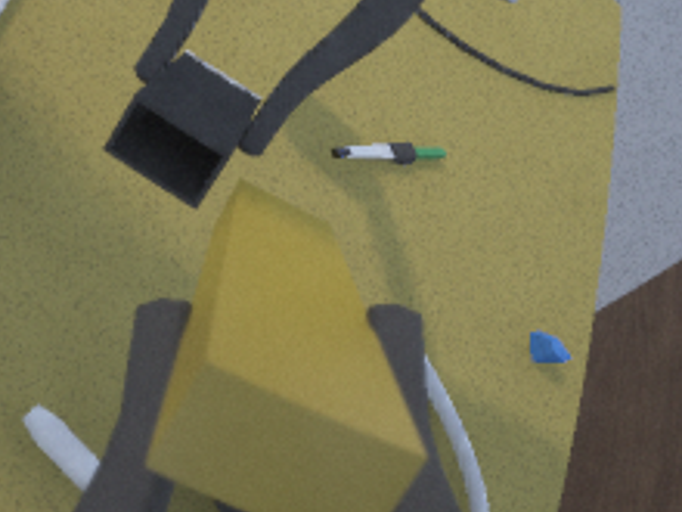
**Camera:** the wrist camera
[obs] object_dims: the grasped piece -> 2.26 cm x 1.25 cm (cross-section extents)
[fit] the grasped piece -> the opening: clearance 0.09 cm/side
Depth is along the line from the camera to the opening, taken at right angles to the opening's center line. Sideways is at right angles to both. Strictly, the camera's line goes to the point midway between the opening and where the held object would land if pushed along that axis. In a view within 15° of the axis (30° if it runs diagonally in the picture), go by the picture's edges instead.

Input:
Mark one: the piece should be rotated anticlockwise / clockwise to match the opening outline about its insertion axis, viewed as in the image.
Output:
clockwise

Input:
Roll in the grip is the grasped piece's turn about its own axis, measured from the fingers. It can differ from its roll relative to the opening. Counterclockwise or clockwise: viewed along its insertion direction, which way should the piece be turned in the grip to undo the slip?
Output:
It should be turned counterclockwise in the grip.

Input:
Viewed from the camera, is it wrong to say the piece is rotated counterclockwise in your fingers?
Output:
Yes

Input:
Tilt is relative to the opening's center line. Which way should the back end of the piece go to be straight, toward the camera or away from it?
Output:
Away from the camera, by 13°.

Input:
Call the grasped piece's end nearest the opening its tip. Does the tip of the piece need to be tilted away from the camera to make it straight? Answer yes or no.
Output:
no

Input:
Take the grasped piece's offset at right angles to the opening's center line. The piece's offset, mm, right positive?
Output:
30 mm

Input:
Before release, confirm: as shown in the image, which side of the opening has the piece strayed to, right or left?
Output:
Right
